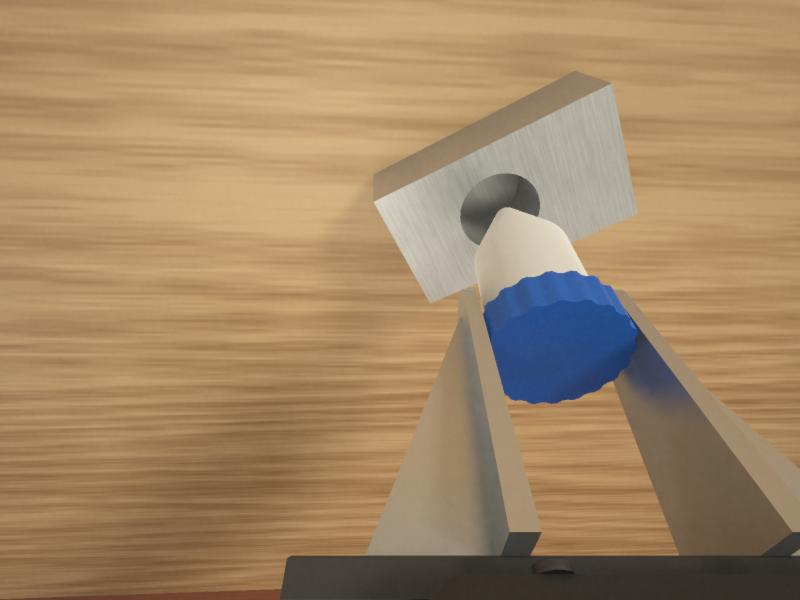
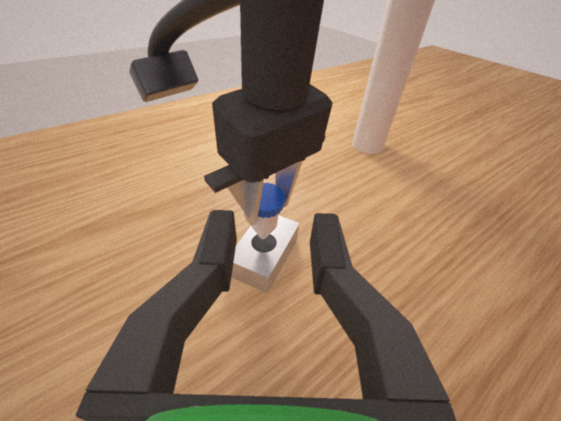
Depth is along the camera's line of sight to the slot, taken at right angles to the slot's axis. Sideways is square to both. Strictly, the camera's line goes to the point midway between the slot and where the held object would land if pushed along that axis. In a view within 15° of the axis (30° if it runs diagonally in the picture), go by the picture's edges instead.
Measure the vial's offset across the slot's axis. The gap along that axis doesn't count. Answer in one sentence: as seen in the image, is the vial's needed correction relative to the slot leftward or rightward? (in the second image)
Its needed correction is rightward.

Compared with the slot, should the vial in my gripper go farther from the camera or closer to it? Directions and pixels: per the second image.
It should go closer to the camera.

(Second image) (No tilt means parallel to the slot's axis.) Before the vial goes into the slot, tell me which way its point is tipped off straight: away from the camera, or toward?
Away

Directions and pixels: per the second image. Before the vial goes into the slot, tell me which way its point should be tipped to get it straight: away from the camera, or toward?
Toward

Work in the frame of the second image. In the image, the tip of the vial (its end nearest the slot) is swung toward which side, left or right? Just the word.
left

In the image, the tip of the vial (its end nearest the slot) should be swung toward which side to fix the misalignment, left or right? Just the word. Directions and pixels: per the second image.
right
